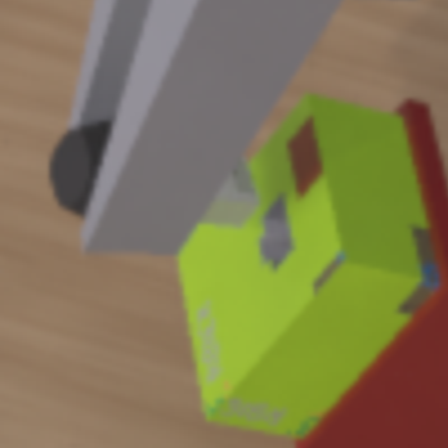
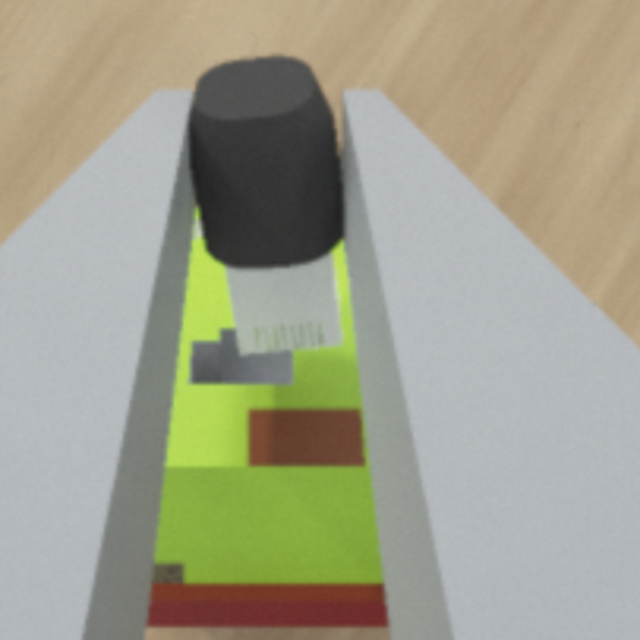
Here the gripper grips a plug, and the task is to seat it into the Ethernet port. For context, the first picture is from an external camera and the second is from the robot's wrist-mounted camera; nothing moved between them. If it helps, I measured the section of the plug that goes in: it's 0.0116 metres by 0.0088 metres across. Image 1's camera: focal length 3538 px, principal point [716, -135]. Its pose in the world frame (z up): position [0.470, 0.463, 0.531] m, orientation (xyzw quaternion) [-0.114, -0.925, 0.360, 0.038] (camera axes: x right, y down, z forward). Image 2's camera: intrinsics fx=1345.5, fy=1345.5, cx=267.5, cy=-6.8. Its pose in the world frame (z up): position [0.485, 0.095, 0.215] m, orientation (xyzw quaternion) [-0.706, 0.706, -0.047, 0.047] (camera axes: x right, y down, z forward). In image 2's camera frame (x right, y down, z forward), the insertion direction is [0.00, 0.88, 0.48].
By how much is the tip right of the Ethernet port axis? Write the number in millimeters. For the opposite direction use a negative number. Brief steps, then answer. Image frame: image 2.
Tip at [290, 331], Ethernet port at [241, 362]
Gap along the axis ≈ 7.2 mm
Pushed straight in, it lands at [290, 377]
Its miss has a component of 49.3 px right
Scale that way ≈ 8.47 px/mm
Offset = 49.3 / 8.47 = 5.8 mm
Final answer: +5.8

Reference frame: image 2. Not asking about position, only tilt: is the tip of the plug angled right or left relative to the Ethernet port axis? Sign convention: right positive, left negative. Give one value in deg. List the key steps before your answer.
Tip at [290, 331]
30 mm back along its center line: [258, 113]
If it were straight, that would be at [293, 113]
The difference has a component of 35.0 px left
At about 9.6 px/mm, that's 35.0 / 9.6 = 3.6 mm
Its back end leans asin(3.6 / 30) = 7° that way, so its tip points right
Final answer: +7

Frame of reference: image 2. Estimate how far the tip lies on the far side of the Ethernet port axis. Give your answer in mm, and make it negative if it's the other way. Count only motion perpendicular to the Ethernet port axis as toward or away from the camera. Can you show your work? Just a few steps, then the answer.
Image 2: tip at [290, 331], Ethernet port at [241, 362]
Image 1: tip at [243, 188], Ethernet port at [277, 232]
Let g be the gap along the axis, d the offset away from image 2's camera, and s the offset to the right in image 2
s ≈ 5.8 mm
In image 2 it looks 3.4 mm out along the axis: 0.72 g + 0.7 d - 0.02 s = 3.4
In image 1 it looks -5.8 mm across the axis (down is positive): 0.69 d - 0.72 s = -5.8
Solving: g = 7.2 mm, d = -2.4 mm
Final answer: -2.4
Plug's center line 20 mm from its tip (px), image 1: [140, 176]
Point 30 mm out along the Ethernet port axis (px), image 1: [120, 196]
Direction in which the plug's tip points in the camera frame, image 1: [0.76, 0.16, 0.63]
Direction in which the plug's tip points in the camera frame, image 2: [0.12, 0.87, 0.47]
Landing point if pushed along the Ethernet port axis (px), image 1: [279, 197]
